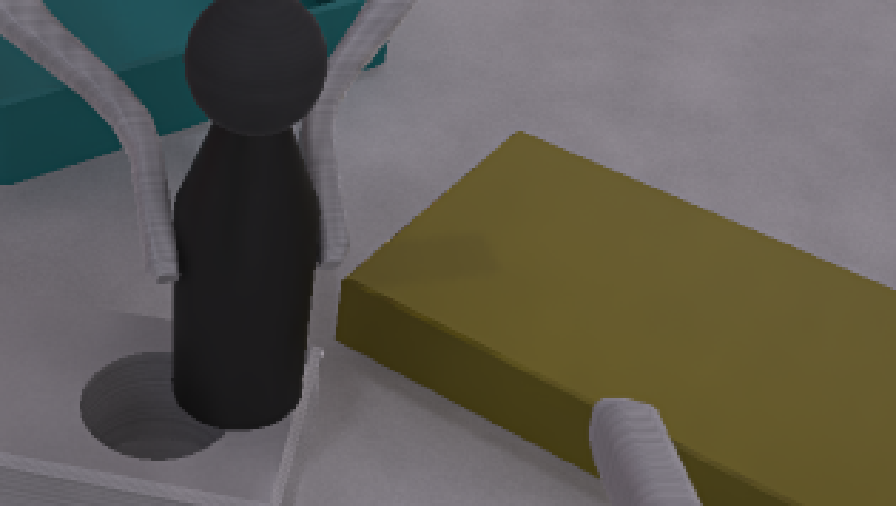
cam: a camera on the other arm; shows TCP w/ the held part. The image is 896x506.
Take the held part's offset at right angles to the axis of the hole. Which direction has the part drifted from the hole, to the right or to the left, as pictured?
It has drifted to the right.
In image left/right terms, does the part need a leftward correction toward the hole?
Yes
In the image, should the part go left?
Yes
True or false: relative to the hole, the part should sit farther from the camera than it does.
False
